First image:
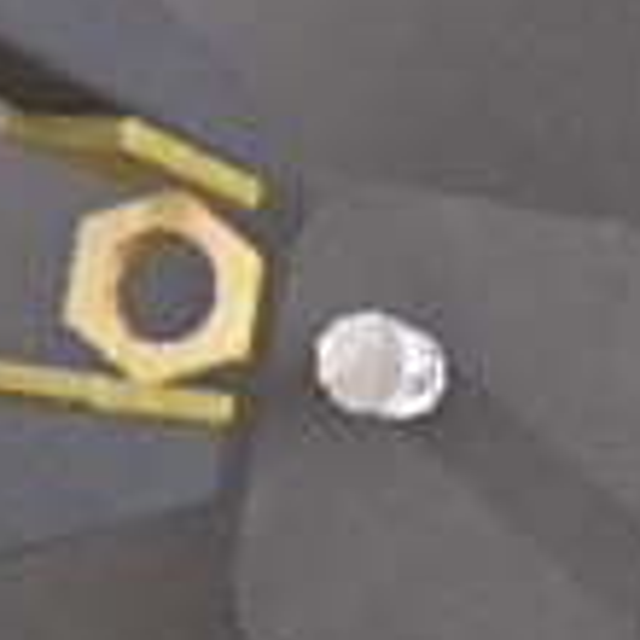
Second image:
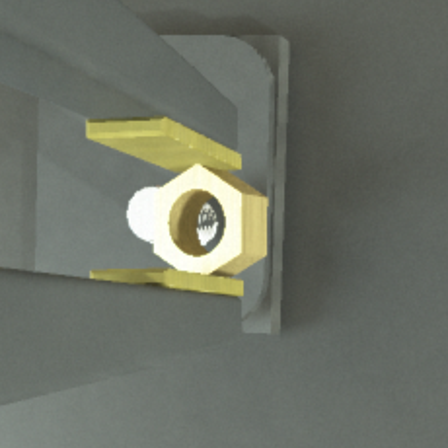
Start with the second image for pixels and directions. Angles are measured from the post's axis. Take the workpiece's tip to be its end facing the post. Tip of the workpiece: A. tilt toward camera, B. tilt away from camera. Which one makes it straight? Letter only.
B

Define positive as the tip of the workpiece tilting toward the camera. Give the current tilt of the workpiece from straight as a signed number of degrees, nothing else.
9

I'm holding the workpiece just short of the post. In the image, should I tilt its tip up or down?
Down

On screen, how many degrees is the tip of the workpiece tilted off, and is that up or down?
4°, up

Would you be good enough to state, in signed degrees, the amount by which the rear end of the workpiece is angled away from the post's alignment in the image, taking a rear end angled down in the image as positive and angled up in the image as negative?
+4°

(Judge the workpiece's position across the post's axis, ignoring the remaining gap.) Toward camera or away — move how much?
14.3 mm away from the camera.
